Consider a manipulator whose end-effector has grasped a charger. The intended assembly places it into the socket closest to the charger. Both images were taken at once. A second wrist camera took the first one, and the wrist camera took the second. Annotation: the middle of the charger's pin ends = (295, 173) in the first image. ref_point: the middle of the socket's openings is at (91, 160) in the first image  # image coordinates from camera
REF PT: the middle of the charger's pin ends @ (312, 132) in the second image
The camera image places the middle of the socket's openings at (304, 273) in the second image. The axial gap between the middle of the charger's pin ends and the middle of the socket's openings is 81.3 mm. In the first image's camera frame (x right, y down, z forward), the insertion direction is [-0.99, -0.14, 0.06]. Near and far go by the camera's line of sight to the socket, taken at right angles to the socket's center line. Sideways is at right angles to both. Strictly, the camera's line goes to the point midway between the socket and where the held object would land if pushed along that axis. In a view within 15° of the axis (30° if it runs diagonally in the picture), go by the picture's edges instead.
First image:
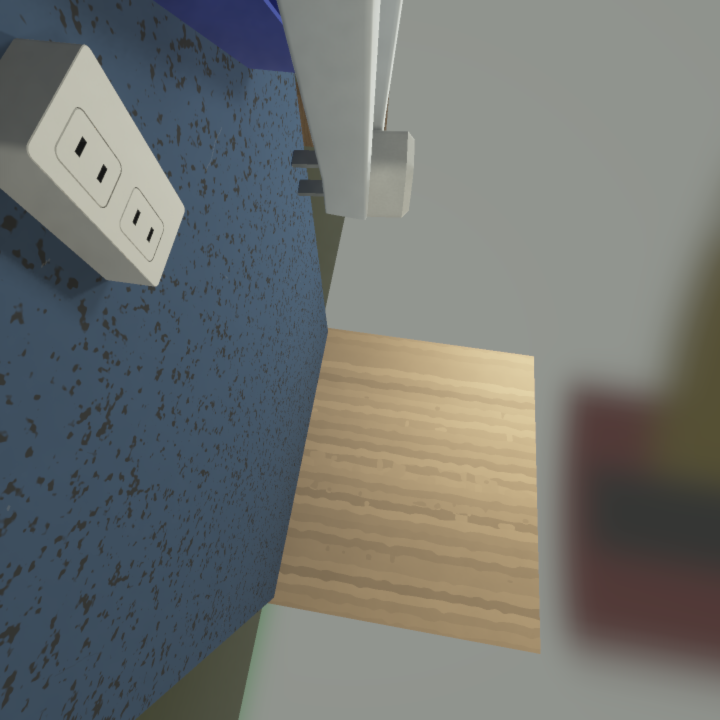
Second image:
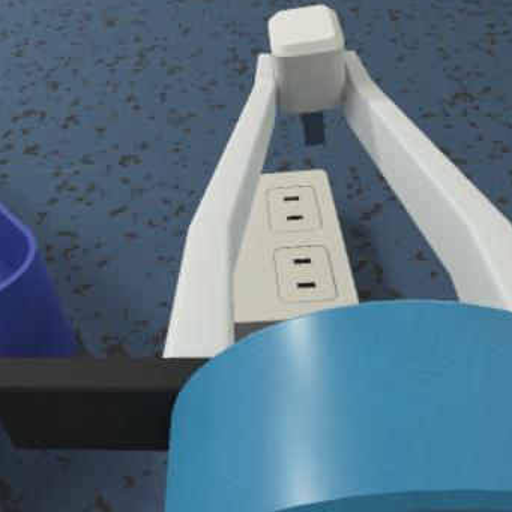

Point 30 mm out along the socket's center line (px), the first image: (166, 169)
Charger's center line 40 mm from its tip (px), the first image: (409, 176)
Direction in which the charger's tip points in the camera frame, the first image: [-1.00, -0.06, 0.07]
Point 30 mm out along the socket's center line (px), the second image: (304, 224)
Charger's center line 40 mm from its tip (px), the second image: (304, 26)
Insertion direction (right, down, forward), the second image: [0.11, 0.77, 0.62]
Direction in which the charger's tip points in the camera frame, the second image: [0.19, 0.74, 0.64]
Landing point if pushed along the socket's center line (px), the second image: (310, 285)
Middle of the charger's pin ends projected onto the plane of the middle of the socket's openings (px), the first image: (78, 148)

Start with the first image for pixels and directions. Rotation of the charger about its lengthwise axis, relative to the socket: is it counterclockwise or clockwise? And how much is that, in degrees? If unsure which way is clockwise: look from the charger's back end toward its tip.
Clockwise, 2°

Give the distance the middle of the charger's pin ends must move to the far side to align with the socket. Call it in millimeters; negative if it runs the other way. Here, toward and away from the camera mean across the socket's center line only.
5.9

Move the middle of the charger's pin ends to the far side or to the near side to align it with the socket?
Far side

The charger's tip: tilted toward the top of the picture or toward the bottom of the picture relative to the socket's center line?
Down

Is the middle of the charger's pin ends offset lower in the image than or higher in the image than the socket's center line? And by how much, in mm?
Higher, 3.5 mm

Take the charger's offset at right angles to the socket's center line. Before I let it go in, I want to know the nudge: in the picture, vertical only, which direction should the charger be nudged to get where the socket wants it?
Down

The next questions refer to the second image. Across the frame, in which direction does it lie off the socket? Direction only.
right

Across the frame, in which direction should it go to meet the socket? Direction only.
left

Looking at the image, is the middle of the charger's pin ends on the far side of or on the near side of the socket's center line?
Near side

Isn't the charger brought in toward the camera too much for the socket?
Yes
